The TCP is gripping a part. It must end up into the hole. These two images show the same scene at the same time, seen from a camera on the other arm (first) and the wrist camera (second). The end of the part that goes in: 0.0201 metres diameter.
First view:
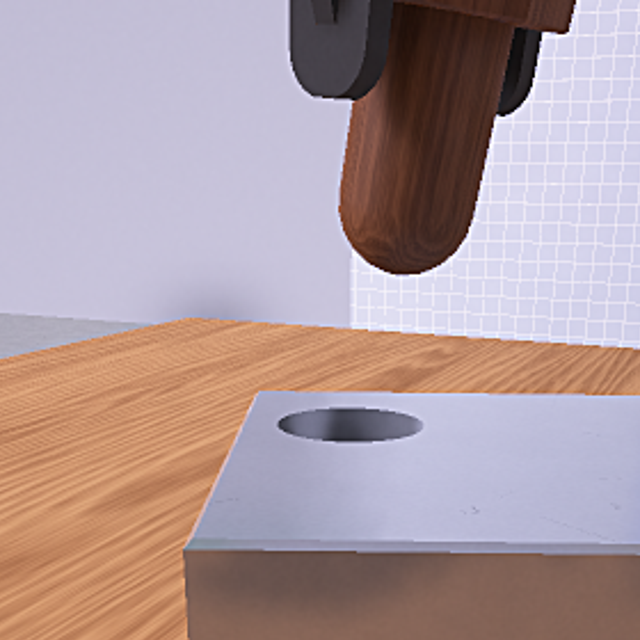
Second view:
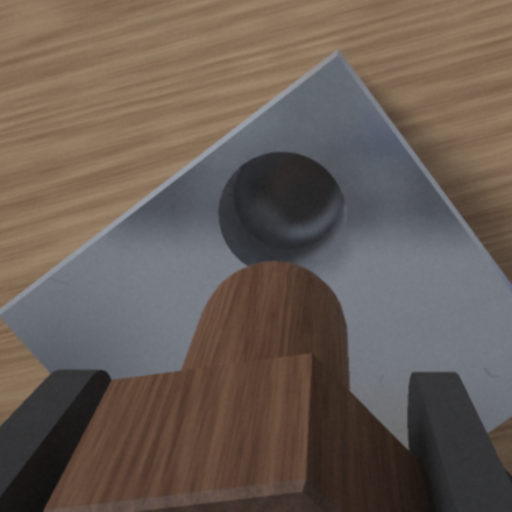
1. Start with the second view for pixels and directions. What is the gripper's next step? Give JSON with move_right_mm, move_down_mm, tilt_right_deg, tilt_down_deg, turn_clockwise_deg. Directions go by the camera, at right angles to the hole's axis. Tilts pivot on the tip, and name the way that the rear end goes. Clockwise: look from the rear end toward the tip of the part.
{"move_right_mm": -1.1, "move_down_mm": -7.1, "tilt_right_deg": 1, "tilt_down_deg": -12, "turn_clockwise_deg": 0}
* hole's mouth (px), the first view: (350, 423)
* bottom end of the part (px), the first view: (394, 271)
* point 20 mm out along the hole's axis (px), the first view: (352, 298)
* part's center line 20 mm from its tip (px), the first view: (420, 129)
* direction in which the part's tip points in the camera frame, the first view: [-0.16, 0.85, 0.49]
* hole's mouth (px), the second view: (282, 215)
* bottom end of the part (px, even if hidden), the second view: (279, 296)
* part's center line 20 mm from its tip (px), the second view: (265, 387)
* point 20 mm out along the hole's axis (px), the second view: (273, 243)
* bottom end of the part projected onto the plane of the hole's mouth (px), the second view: (288, 251)
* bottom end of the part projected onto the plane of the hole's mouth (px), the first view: (389, 429)
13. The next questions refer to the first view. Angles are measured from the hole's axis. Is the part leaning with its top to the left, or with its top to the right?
Top to the right
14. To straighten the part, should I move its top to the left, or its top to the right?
Top to the left
